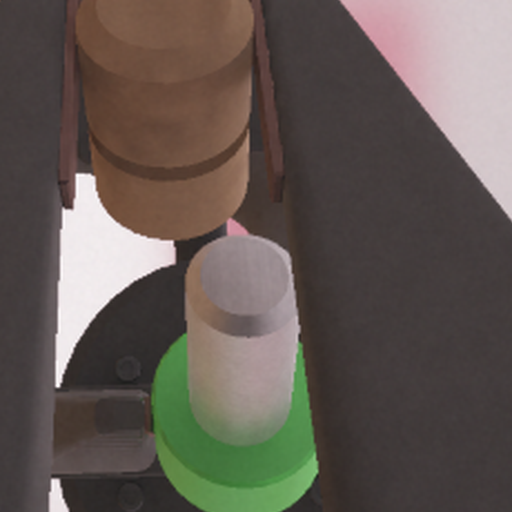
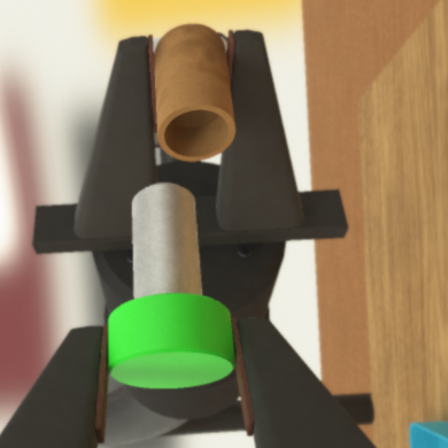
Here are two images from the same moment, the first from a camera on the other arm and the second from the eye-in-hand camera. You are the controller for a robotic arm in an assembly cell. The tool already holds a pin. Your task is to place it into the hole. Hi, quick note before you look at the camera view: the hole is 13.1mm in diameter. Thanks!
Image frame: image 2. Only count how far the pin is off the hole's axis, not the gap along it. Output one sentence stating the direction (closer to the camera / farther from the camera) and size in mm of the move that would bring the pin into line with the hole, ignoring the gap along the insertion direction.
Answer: Move it 4.4 mm closer to the camera.
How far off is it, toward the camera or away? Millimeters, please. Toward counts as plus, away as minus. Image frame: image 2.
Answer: -4.4 mm
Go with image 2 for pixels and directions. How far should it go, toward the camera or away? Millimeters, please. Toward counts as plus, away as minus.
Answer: +4.4 mm
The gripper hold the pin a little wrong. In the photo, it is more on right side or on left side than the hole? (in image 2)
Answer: Left side
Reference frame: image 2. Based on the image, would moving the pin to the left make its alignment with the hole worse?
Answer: Yes
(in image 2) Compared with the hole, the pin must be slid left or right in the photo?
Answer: Right
